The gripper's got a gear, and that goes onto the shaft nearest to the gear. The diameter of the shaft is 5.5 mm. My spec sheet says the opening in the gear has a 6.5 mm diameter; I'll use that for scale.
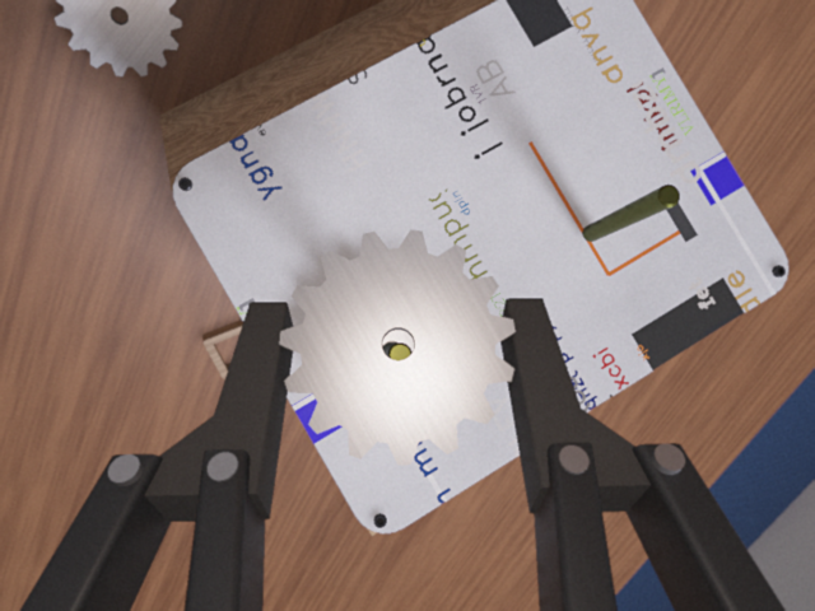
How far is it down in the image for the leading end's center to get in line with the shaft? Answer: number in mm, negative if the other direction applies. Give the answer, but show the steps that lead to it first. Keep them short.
Leading end at (398, 345), shaft at (400, 354)
Gap along the axis ≈ 5.2 mm
Pushed straight on, it lands at (396, 345)
Its miss has a component of 9.1 px up in the image
Scale that way ≈ 4.65 px/mm
Offset = 9.1 / 4.65 = 2.0 mm
Answer: 2.0
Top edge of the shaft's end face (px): (400, 345)
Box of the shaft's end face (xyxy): [390, 345, 410, 364]
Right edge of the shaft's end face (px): (410, 354)
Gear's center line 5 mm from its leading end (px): (398, 344)
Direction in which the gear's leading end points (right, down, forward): [-0.02, 0.11, 0.99]
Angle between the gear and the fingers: 56°
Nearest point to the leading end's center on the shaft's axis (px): (402, 355)
